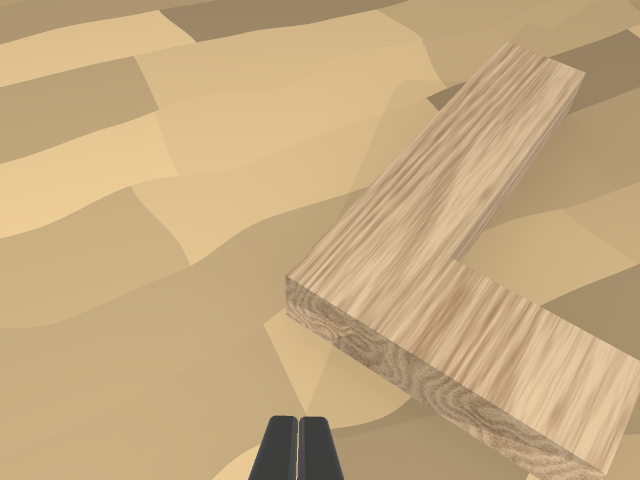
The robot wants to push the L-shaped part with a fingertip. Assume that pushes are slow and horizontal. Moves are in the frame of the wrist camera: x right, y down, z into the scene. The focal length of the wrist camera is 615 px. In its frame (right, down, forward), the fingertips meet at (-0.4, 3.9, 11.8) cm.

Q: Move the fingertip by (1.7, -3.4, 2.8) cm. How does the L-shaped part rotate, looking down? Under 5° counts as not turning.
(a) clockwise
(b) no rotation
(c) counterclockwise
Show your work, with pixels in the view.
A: The push goes from (297, 442) to (375, 262).
In the view, it goes mostly up.
The center of mass is at (466, 225). Projected to the push's height, it's at (467, 221).
The push's line passes left of the center of mass.
Pushing up, left of the center of mass, turns it clockwise.
Answer: a

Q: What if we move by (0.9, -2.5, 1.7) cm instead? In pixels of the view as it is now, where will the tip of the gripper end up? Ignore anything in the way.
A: (341, 304)
